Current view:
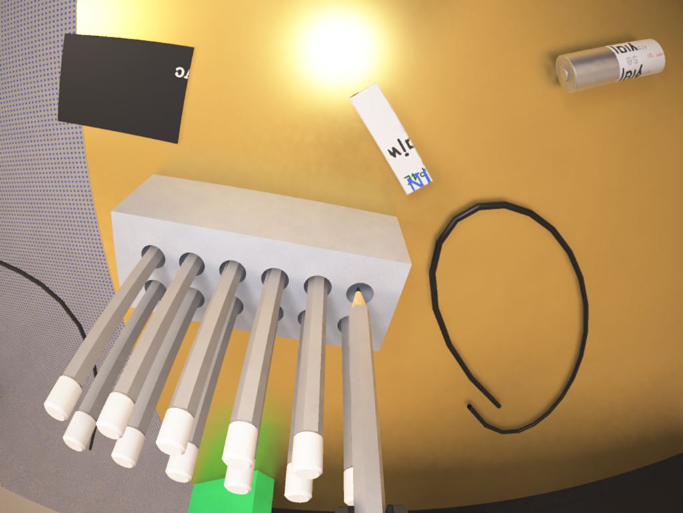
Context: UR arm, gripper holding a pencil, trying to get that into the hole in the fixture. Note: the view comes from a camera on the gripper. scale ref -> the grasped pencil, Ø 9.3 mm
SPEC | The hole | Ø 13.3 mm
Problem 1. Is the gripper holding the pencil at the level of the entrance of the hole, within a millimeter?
Yes

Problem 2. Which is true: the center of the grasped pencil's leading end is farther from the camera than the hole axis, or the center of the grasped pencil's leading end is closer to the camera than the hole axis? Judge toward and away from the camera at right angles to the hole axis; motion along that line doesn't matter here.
Closer

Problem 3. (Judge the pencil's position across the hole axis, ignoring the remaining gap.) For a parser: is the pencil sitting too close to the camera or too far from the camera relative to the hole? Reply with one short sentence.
It is too close to the camera.

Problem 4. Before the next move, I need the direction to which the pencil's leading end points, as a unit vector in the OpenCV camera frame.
[0.00, -0.52, 0.86]

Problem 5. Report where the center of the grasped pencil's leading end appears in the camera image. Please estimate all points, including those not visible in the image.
(358, 287)

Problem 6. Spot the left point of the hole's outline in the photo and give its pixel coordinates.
(346, 295)

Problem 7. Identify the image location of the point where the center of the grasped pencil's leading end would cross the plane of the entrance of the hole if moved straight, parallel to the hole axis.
(358, 287)

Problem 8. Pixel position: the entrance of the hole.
(359, 294)

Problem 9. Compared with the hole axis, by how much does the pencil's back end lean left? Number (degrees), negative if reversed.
1

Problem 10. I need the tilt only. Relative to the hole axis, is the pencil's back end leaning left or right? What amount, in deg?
1° left

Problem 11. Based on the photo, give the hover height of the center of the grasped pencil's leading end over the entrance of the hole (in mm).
0.2

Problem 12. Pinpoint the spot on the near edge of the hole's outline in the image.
(359, 282)

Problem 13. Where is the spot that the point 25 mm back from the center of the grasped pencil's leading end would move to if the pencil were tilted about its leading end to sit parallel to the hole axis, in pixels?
(360, 322)
